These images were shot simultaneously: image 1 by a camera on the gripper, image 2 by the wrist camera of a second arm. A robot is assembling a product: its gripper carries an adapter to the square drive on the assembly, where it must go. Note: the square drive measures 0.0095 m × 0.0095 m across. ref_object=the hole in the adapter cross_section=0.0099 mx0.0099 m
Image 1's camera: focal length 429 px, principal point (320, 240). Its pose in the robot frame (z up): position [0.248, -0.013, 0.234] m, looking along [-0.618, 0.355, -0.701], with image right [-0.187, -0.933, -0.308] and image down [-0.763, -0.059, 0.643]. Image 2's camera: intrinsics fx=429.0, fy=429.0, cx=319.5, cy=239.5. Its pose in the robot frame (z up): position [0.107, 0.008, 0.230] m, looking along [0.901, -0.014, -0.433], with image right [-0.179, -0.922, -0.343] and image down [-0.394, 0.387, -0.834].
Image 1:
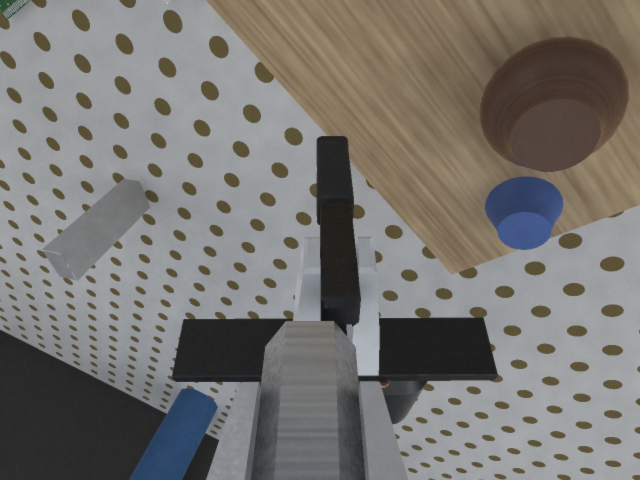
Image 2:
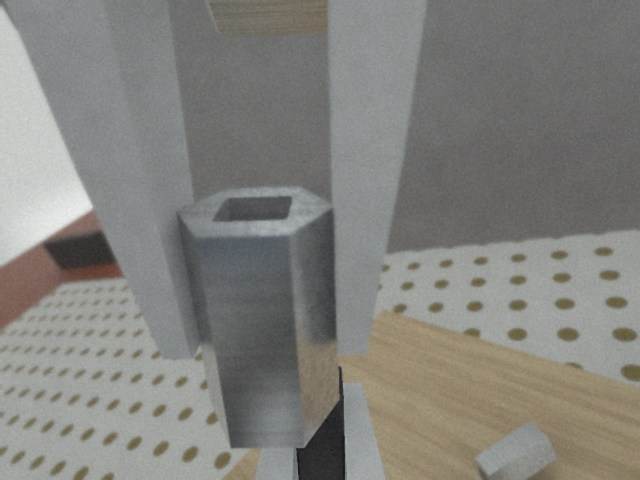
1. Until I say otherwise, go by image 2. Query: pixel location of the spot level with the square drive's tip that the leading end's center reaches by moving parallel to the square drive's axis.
(275, 410)
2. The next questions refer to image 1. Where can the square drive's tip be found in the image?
(340, 316)
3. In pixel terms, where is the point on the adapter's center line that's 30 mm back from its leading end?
(308, 474)
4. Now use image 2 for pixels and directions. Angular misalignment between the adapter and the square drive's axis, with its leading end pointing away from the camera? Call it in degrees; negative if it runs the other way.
0
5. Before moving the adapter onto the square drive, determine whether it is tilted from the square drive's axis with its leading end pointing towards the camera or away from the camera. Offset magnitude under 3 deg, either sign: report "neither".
neither
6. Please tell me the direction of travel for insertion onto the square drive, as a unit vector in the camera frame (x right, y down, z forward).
[0.03, 0.91, 0.41]
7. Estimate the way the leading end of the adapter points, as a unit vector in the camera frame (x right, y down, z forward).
[0.03, 0.91, 0.41]
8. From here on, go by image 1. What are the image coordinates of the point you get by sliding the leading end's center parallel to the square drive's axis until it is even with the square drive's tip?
(310, 339)
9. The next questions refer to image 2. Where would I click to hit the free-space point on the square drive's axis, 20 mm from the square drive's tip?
(313, 284)
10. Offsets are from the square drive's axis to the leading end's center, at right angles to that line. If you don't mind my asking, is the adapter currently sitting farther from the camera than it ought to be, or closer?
closer
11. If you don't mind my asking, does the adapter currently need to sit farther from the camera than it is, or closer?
farther
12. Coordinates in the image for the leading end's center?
(274, 401)
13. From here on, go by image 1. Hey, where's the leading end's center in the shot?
(310, 345)
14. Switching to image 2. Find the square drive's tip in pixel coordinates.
(317, 375)
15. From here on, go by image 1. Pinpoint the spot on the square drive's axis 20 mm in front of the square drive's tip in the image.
(344, 393)
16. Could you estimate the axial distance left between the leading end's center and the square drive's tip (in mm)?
2 mm
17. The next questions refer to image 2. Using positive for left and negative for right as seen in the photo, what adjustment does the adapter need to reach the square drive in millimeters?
-8 mm
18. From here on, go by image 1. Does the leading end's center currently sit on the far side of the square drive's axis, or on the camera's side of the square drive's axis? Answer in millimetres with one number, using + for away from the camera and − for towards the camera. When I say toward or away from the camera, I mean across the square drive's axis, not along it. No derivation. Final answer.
8
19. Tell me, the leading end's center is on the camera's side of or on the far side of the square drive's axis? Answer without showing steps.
Far side
